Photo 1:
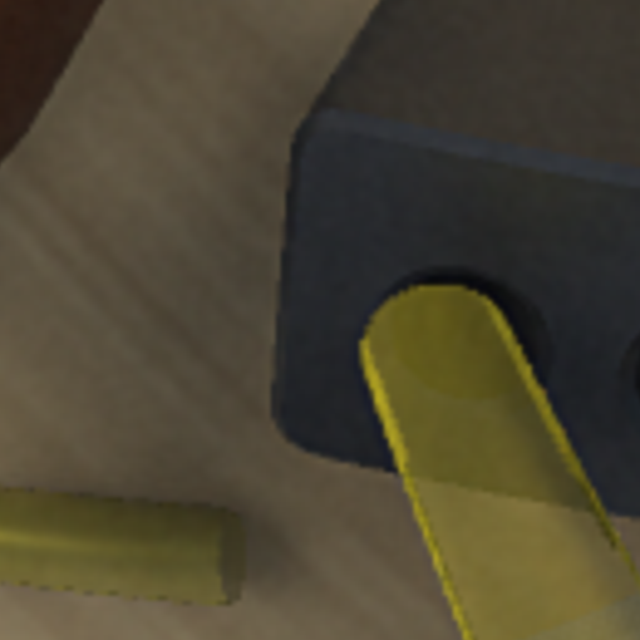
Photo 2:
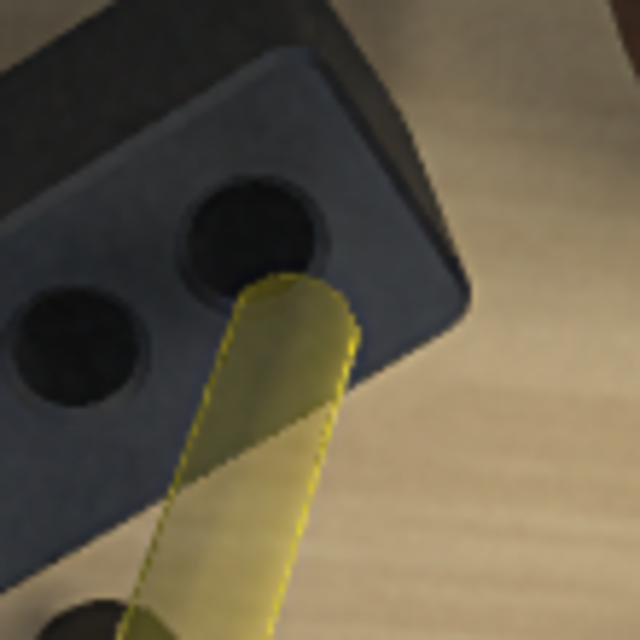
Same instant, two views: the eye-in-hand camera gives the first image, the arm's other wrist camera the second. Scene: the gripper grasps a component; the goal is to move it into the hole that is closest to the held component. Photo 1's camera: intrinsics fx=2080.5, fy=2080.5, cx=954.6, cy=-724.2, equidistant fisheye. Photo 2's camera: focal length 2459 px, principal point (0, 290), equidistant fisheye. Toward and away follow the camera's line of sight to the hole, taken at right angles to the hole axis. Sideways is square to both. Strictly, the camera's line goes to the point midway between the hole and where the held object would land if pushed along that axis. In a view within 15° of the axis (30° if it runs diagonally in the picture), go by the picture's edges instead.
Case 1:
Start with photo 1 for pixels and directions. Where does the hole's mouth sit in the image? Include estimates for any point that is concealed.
(461, 344)
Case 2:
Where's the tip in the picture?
(434, 343)
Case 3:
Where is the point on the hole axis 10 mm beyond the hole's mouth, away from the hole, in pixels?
(436, 417)
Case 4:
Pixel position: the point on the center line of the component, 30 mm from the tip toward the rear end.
(549, 601)
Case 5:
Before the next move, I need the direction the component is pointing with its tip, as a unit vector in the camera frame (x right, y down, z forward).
[-0.41, 0.00, 0.91]
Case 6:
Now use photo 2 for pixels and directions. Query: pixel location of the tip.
(298, 319)
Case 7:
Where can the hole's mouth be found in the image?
(252, 247)
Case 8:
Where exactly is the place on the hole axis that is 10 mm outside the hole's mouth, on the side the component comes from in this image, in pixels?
(261, 295)
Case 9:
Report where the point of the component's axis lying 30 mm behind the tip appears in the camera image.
(213, 581)
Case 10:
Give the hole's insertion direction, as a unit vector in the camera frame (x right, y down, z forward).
[0.02, -0.39, 0.92]
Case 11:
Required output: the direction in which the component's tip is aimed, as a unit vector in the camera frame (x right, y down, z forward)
[0.29, -0.59, 0.75]
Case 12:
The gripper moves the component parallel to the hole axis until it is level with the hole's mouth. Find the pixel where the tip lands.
(289, 281)
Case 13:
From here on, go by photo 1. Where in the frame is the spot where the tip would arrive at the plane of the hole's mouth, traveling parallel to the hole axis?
(454, 290)
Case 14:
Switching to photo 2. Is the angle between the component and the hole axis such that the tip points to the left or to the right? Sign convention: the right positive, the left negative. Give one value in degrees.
+18.4
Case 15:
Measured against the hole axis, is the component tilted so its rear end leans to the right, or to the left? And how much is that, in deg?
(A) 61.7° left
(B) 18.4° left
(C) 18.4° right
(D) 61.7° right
B
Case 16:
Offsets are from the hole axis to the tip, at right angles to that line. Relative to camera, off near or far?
Far
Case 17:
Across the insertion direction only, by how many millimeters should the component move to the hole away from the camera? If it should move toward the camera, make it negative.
-4 mm
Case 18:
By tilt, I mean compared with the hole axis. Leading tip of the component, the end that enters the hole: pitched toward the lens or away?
Toward the lens
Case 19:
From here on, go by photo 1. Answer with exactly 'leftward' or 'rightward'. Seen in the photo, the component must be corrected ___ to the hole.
rightward
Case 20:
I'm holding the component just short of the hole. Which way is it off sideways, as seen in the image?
Left.
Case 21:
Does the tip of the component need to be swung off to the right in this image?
Yes.
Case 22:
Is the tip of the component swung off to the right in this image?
No.
